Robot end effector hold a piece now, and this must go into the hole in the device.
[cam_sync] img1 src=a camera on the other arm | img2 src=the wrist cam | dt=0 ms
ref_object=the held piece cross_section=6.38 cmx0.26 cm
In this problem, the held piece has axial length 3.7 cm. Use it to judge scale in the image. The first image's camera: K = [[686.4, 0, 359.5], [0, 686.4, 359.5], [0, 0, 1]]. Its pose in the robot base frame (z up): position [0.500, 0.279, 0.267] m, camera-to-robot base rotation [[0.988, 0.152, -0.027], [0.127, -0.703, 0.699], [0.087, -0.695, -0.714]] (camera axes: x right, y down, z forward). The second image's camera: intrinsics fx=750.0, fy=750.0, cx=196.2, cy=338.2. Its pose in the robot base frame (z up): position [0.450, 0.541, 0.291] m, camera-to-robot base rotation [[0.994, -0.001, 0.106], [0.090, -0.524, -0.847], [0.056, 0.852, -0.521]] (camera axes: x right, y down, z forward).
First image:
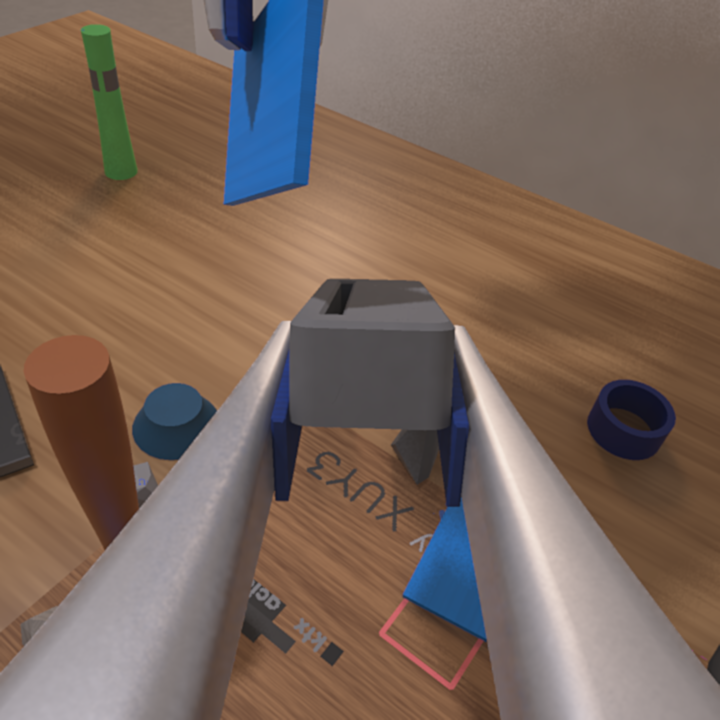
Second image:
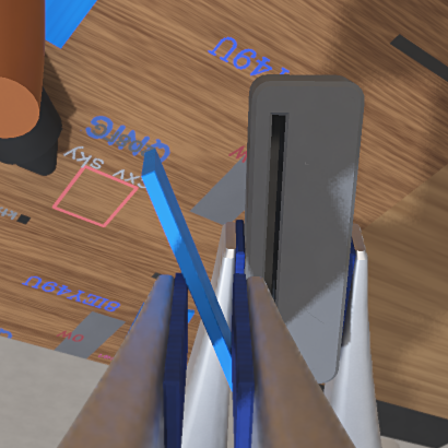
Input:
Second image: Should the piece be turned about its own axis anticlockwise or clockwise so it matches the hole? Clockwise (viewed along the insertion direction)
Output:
Clockwise

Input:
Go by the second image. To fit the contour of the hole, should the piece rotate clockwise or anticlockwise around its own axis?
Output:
Clockwise

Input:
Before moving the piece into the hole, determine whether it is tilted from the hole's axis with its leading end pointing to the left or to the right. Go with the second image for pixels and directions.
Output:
Left

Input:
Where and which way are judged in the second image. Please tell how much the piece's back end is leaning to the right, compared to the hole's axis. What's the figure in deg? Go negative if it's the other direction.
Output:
+4

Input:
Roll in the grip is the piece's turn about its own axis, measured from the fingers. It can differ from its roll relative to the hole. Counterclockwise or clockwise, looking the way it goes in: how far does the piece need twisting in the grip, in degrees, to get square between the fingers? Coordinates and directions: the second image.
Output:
clockwise, 22 degrees

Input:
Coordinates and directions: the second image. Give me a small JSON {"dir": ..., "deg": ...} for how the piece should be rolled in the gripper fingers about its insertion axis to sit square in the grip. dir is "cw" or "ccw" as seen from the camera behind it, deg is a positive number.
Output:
{"dir": "cw", "deg": 22}

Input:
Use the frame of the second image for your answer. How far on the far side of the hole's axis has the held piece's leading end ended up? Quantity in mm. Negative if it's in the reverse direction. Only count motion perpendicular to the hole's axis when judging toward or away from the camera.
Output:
+0.4

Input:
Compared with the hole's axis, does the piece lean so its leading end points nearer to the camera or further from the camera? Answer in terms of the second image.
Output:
Further

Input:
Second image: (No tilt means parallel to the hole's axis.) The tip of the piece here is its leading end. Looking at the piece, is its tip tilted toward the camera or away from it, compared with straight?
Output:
away

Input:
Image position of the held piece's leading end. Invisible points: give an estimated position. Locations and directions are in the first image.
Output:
[257, 197]

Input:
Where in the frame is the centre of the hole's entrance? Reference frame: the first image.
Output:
[341, 293]

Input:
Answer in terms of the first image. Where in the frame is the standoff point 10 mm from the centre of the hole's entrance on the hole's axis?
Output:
[342, 246]

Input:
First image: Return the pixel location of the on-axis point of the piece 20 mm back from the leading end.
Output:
[264, 96]

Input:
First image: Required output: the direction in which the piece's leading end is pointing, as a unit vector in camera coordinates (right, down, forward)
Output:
[-0.10, 0.99, 0.13]

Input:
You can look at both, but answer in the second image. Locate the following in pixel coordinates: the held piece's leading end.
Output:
[203, 278]

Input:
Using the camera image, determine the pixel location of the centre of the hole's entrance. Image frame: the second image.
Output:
[272, 244]

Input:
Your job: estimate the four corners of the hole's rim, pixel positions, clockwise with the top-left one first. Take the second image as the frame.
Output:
[272, 115], [286, 115], [272, 357], [260, 357]

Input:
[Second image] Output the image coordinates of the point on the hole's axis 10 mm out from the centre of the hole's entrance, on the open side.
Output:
[275, 256]

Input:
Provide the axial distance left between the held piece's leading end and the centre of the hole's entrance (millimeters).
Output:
19.7

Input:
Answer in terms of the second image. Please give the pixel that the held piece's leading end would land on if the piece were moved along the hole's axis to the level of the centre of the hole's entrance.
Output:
[204, 252]

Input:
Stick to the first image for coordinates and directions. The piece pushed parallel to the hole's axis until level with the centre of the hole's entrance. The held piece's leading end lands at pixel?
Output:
[257, 292]

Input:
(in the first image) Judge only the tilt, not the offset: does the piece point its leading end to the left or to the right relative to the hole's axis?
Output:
Left

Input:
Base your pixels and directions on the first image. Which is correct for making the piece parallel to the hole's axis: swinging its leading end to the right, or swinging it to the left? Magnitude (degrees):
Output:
4 degrees right
